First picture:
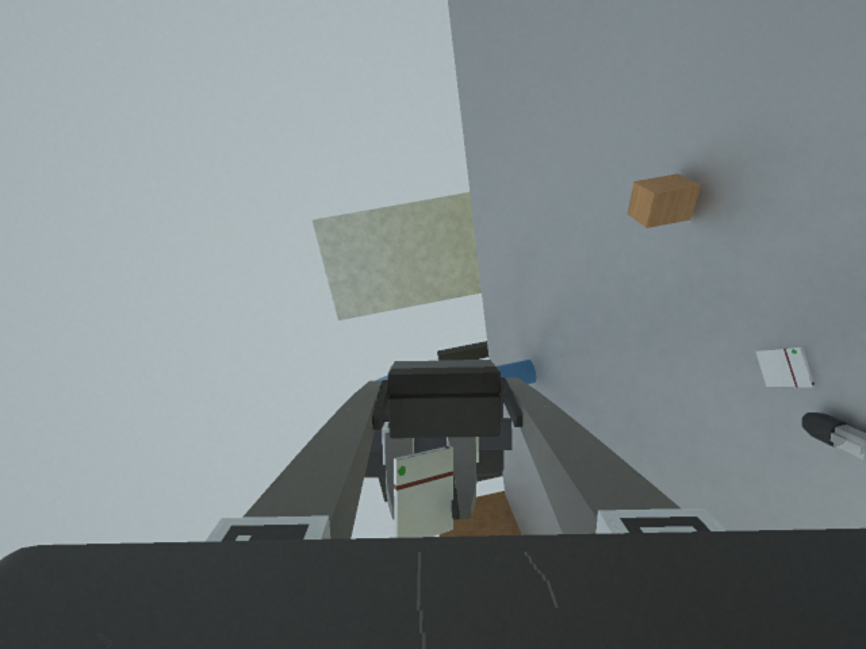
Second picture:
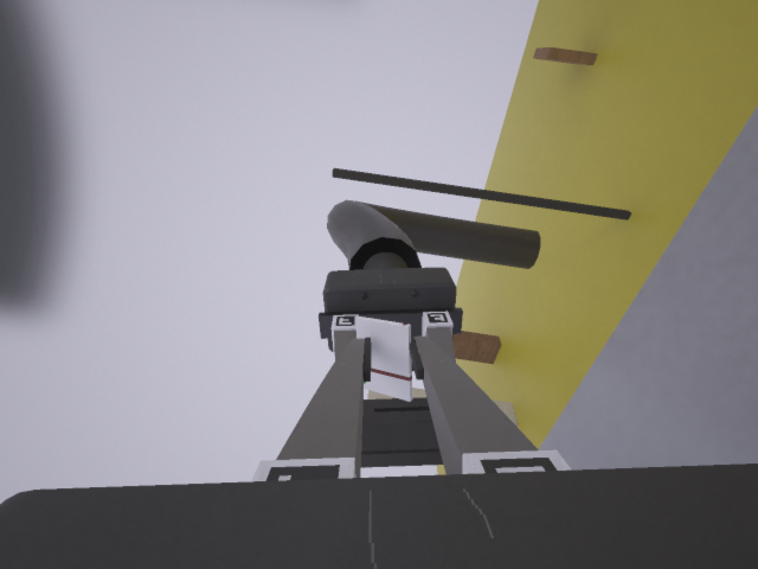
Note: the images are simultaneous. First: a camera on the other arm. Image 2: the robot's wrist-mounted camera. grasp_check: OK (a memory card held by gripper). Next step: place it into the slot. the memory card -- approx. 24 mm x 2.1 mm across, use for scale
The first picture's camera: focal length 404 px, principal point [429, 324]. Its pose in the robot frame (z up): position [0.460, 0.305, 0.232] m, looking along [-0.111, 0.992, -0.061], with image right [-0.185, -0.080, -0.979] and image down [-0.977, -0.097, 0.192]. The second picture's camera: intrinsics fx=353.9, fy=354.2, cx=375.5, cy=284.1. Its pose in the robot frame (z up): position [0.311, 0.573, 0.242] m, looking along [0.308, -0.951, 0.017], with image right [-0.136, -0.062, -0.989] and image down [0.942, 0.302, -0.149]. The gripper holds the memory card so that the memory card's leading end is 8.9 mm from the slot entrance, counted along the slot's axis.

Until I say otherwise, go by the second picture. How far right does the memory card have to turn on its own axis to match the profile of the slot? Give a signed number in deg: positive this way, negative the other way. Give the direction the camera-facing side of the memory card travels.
31.8
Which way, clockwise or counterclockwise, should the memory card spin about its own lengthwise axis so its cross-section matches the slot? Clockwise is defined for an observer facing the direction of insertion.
counterclockwise
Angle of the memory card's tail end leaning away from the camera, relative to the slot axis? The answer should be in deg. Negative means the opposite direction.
3.2
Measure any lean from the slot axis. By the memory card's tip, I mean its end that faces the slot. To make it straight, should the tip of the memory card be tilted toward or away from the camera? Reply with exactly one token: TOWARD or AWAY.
AWAY
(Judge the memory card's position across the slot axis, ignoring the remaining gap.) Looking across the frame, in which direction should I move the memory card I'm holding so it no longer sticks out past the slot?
To the right.
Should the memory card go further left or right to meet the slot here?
right
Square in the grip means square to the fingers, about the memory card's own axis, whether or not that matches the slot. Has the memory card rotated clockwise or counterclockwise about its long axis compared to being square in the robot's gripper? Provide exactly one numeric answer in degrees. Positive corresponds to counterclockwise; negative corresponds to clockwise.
-31.9
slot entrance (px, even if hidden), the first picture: [444, 429]
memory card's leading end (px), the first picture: [424, 452]
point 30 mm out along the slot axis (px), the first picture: [445, 508]
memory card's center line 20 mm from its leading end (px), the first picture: [424, 506]
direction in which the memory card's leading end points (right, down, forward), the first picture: [0.00, -1.00, -0.04]
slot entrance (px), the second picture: [402, 409]
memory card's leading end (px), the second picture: [385, 393]
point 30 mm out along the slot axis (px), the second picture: [401, 345]
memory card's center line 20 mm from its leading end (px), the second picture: [383, 349]
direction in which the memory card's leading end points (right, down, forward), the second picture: [0.05, 0.97, 0.25]
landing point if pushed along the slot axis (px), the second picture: [385, 411]
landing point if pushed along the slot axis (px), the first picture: [424, 428]
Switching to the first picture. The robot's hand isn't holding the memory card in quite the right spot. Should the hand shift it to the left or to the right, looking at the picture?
It should shift it to the right.
